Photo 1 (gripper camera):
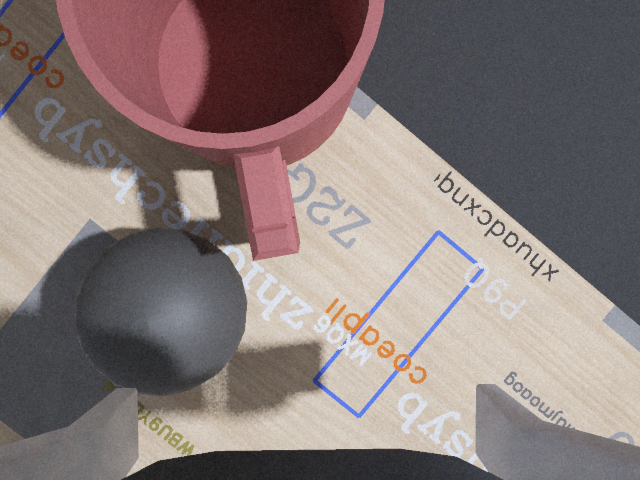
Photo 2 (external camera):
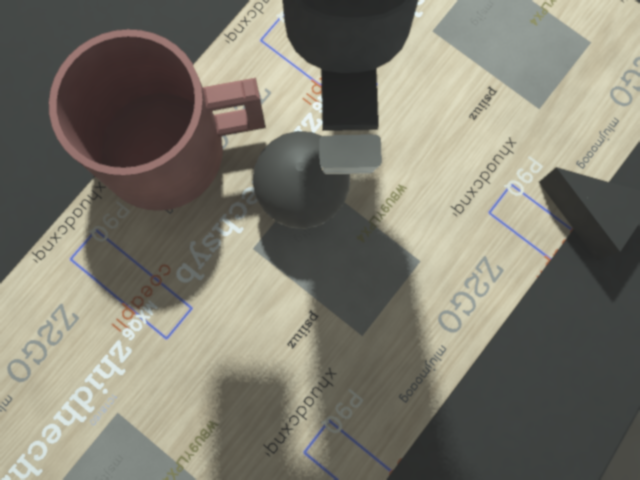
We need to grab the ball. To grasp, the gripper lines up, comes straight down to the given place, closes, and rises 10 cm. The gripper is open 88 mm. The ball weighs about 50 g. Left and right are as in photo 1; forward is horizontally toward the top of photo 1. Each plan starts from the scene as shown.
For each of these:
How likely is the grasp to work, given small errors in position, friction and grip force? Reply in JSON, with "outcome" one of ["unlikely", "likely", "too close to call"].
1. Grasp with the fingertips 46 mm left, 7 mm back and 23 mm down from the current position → {"outcome": "unlikely"}
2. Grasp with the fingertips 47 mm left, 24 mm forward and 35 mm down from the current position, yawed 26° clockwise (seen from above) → {"outcome": "likely"}
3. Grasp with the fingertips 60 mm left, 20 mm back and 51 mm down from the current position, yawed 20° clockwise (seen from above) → {"outcome": "unlikely"}
